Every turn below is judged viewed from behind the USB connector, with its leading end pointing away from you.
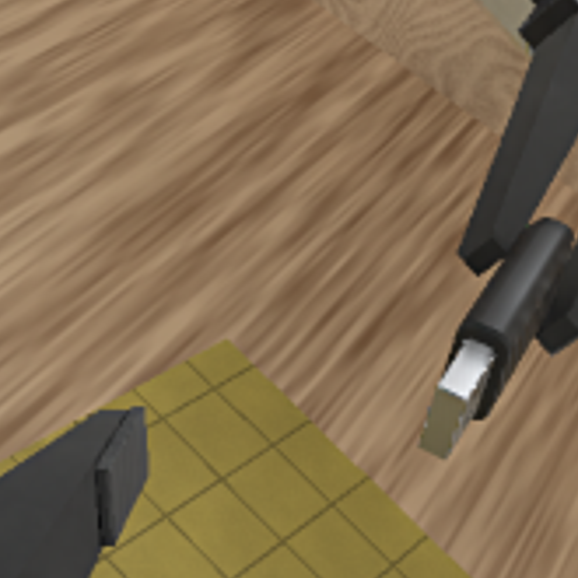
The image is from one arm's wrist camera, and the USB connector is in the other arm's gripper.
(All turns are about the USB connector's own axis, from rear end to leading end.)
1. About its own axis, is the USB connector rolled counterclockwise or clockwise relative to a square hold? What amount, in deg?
Clockwise, 29 deg
